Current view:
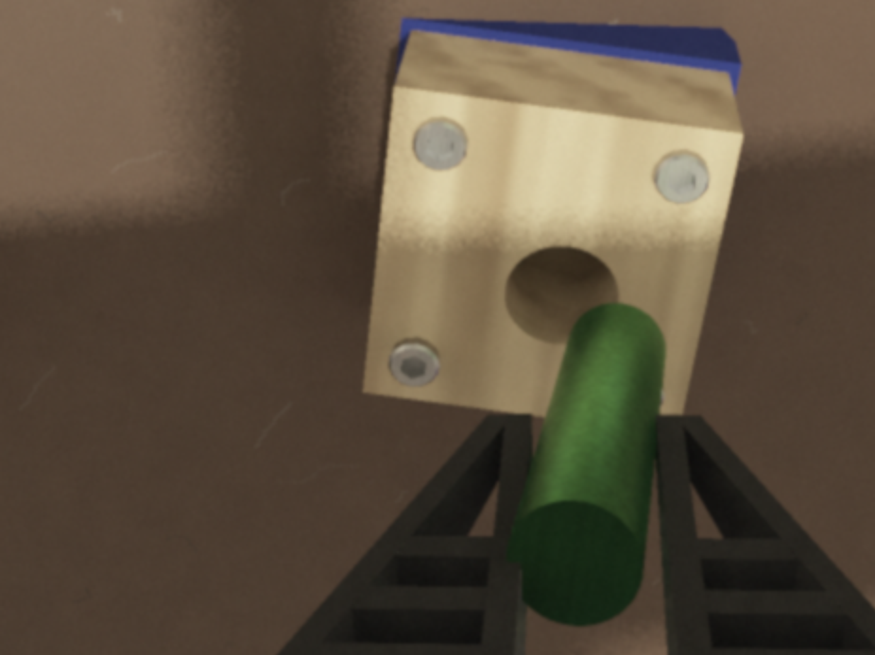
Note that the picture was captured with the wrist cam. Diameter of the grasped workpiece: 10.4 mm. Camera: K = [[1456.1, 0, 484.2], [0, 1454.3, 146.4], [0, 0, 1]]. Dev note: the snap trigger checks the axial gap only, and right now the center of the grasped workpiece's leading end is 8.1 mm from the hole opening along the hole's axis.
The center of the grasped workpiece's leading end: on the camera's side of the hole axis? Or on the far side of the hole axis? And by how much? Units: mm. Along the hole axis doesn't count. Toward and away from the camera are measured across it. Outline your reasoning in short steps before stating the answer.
Leading end at (616, 349), hole at (561, 296)
Gap along the axis ≈ 8.1 mm
Pushed straight in, it lands at (615, 309)
Its miss has a component of 13.3 px away from the camera
Scale that way ≈ 7.8 px/mm
Offset = 13.3 / 7.8 = 1.7 mm
=> 1.7 mm to the far side
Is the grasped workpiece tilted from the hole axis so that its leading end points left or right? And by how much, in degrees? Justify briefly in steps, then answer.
Leading end at (616, 349)
30 mm back along its center line: (592, 473)
If it were straight, that would be at (623, 539)
The difference has a component of 31.5 px left
At about 11.65 px/mm, that's 31.5 / 11.65 = 2.7 mm
Its tail end leans asin(2.7 / 30) = 5° that way, so its leading end points right
=> 5° right
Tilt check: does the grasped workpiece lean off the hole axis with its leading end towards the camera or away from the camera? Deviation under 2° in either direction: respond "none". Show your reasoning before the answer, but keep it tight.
If it were straight, the grasped workpiece would be seen about 33° from end-on
It's seen about 21° from end-on
Its tail end leans 33 - 21 = 12° towards the camera, so its leading end points away from the camera
=> Away
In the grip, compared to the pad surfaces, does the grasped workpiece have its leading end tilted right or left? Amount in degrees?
5° right
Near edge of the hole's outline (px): (560, 245)
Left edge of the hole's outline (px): (504, 295)
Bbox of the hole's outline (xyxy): [504, 245, 618, 344]
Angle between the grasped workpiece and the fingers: 13°
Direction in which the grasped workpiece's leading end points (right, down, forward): [0.16, -0.22, 0.96]
